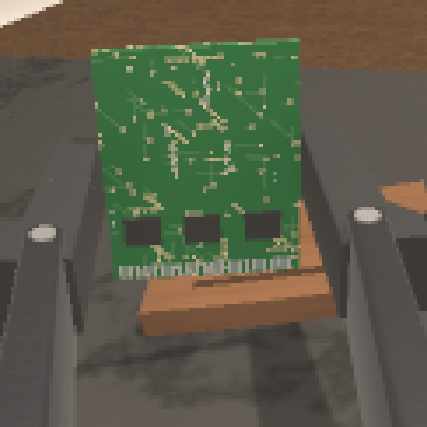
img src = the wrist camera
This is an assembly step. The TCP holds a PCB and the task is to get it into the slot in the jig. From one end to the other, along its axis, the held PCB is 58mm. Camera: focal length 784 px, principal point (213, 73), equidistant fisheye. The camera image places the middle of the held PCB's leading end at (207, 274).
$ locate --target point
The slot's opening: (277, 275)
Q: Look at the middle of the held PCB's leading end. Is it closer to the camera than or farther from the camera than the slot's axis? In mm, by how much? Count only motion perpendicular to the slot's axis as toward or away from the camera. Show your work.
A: Leading end at (207, 274), slot at (277, 275)
Gap along the axis ≈ 15.0 mm
Pushed straight in, it lands at (219, 322)
Its miss has a component of 33.7 px closer to the camera
Scale that way ≈ 2.11 px/mm
Offset = 33.7 / 2.11 = 16.0 mm
=> 16.0 mm closer

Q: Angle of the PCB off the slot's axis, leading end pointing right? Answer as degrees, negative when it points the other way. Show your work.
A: Leading end at (207, 274)
50 mm back along its center line: (196, 79)
If it were straight, that would be at (159, 82)
The difference has a component of 36.8 px right
At about 4.6 px/mm, that's 36.8 / 4.6 = 8.0 mm
Its back end leans asin(8.0 / 50) = 9° that way, so its leading end points left
=> -9

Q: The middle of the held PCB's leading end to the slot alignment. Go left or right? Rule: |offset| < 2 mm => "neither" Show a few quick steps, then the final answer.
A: Leading end at (207, 274), slot at (277, 275)
Gap along the axis ≈ 15.0 mm
Pushed straight in, it lands at (219, 322)
Its miss has a component of 67.0 px left
Scale that way ≈ 3.85 px/mm
Offset = 67.0 / 3.85 = 17.4 mm
=> Right

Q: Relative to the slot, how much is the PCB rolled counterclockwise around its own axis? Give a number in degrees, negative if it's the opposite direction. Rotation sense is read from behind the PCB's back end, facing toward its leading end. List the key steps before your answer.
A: Across its leading end, its midline runs from (116, 278) to (297, 268)
Matched to the slot, that would run from (118, 270) to (298, 275)
So it's rolled about 9° counterclockwise
=> 9

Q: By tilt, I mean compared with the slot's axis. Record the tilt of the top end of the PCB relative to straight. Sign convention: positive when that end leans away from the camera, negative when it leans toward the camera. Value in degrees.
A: -2°

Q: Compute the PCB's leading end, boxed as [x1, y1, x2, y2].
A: [116, 266, 298, 280]

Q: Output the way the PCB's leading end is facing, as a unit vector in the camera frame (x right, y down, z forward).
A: [0.04, 0.95, 0.32]

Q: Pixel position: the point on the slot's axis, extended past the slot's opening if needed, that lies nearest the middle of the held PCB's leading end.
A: (267, 227)
